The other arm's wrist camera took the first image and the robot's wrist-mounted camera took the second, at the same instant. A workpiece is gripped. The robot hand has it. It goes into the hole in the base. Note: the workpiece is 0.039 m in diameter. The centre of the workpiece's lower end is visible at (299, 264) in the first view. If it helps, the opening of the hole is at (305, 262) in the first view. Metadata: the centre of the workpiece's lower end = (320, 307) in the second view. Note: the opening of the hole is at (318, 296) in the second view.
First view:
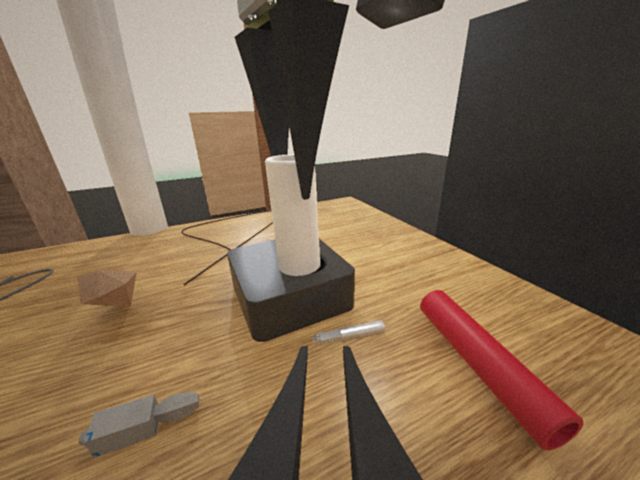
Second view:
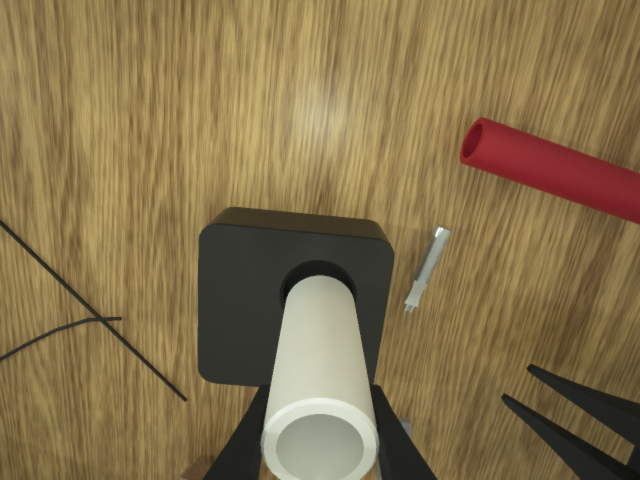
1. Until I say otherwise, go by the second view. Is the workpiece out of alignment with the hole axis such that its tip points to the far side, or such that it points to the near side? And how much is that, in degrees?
Near side, 0.9°
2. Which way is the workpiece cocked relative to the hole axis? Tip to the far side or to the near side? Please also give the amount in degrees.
Near side, 0.9°
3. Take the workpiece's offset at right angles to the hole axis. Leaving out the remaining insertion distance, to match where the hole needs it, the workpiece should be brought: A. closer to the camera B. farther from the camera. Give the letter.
A
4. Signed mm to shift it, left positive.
1 mm
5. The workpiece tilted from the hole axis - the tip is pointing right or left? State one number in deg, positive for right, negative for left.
0.0
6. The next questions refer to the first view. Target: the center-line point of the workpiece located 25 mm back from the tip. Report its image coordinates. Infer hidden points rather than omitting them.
(297, 240)
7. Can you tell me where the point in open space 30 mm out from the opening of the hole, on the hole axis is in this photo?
(303, 233)
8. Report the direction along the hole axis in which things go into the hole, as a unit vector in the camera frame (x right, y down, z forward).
[0.03, 0.90, 0.43]
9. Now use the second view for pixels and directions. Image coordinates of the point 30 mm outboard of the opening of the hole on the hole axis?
(317, 323)
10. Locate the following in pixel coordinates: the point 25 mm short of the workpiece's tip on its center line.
(320, 331)
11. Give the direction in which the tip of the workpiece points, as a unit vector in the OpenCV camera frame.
[0.00, -0.31, 0.95]
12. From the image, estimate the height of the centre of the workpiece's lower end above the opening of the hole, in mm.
0 mm
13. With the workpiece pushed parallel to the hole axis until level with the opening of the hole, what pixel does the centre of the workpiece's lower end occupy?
(320, 307)
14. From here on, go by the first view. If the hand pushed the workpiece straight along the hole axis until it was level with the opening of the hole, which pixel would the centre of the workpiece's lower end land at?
(299, 264)
